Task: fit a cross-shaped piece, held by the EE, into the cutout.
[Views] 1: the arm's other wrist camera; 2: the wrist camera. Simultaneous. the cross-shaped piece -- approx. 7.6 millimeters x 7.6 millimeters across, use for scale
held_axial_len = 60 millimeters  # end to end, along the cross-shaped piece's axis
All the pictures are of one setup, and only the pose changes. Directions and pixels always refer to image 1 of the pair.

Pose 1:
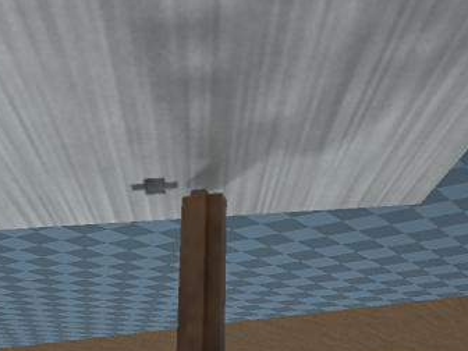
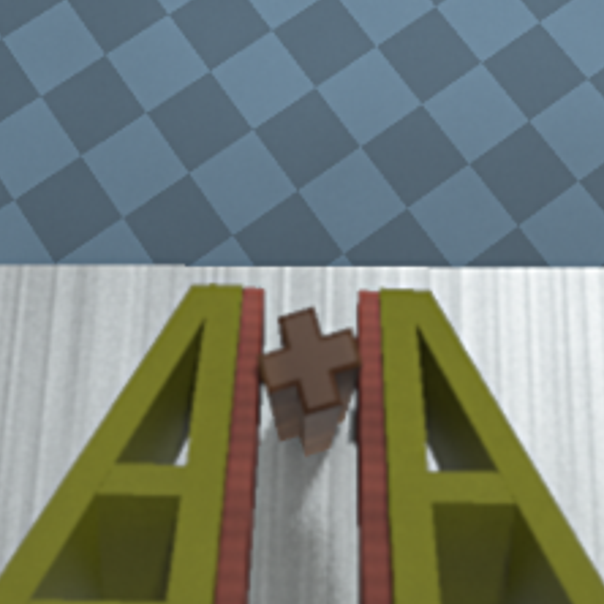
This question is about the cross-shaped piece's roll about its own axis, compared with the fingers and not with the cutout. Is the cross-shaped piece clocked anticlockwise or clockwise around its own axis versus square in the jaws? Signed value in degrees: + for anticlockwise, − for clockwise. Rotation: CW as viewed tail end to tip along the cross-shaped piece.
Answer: 18
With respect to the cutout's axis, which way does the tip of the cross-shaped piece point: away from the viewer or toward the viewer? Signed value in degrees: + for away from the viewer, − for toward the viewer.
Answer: 3
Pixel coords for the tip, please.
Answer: [204, 196]

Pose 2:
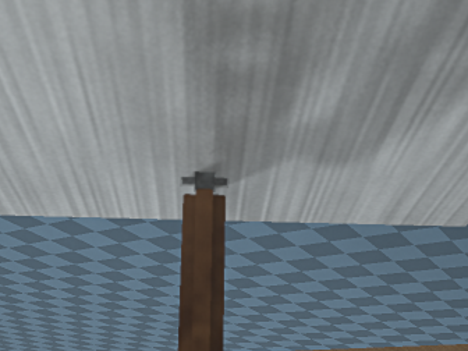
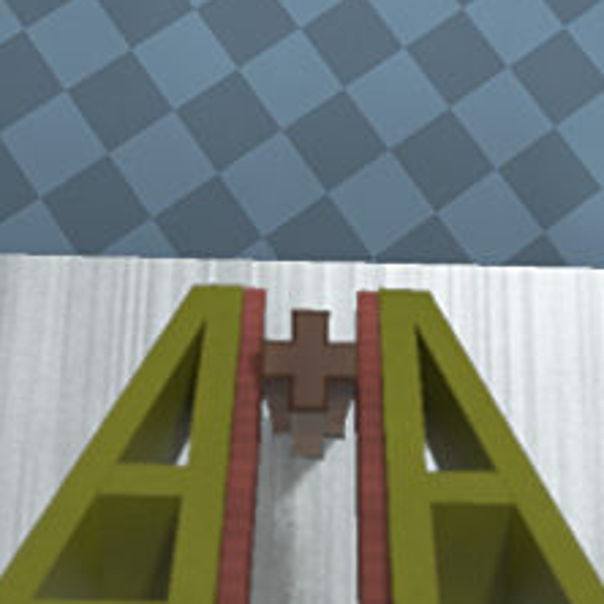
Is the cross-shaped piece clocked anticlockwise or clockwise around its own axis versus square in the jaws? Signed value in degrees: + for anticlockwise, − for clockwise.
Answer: 0
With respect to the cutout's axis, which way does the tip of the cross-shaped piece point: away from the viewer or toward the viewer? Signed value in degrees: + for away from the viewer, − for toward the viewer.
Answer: 0
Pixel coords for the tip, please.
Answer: [204, 196]

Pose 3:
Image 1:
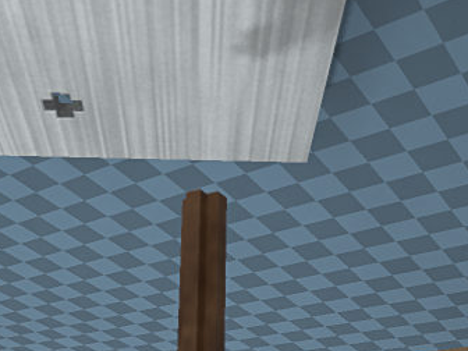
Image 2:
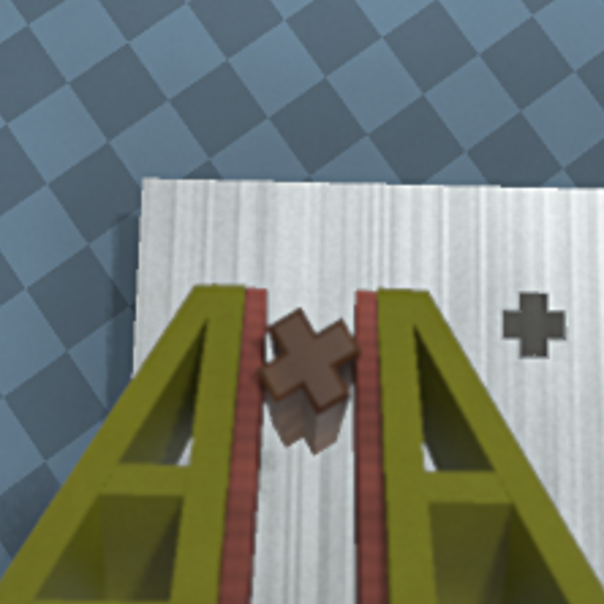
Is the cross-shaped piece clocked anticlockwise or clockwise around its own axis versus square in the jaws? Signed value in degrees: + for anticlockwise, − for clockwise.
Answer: 32
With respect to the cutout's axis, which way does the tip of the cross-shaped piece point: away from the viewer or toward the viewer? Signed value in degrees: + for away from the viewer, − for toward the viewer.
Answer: -8
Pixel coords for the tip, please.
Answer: [204, 196]

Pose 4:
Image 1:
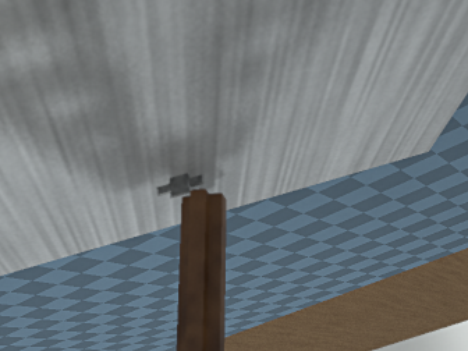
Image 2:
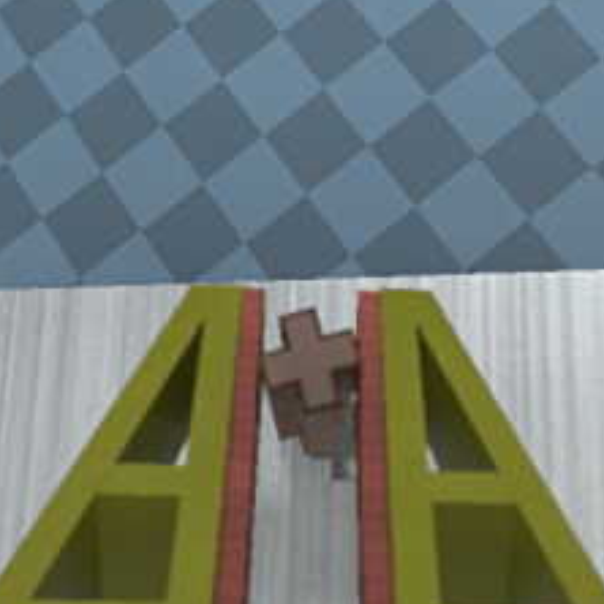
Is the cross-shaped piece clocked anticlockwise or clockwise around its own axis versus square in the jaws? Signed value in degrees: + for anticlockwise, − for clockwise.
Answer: 17
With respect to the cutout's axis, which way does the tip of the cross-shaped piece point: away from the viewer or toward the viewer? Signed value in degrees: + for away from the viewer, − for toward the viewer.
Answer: 3
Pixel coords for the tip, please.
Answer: [204, 196]

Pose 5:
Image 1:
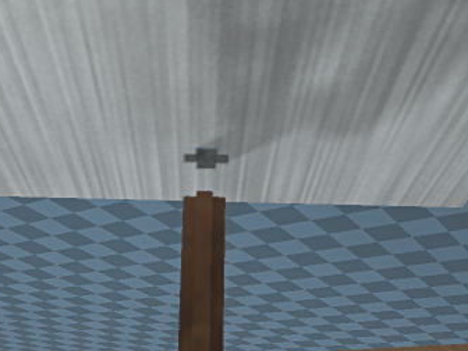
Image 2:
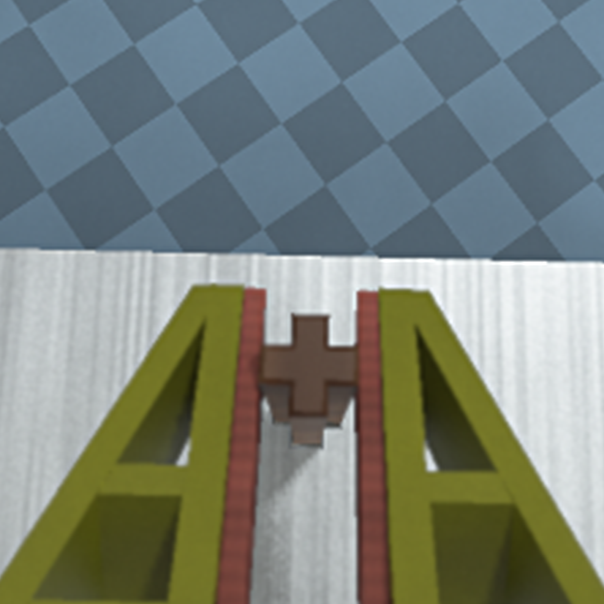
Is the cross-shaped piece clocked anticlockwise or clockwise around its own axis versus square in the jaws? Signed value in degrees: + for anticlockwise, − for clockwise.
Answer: 0
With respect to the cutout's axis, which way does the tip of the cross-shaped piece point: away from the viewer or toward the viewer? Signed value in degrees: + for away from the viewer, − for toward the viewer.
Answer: 0
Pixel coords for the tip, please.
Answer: [204, 198]
